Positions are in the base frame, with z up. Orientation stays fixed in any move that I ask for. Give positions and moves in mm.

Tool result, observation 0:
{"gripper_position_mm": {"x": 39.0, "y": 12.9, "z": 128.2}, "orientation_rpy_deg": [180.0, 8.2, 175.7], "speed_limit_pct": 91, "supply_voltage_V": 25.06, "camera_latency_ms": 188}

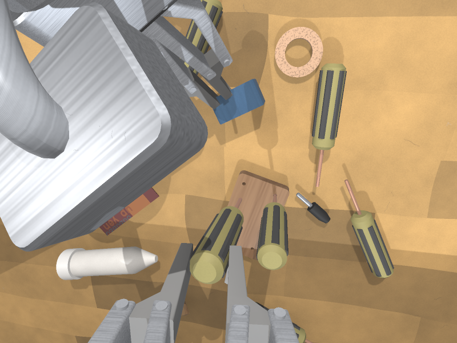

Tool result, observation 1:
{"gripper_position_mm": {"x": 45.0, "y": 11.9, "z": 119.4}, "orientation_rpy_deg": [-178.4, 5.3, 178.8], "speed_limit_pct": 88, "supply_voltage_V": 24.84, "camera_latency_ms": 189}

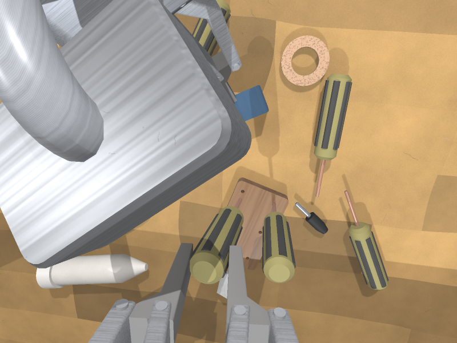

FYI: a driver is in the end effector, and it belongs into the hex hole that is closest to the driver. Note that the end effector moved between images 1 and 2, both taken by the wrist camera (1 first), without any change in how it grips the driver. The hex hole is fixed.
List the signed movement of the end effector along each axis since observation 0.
{"x": 6.0, "y": -1.0, "z": -8.8}
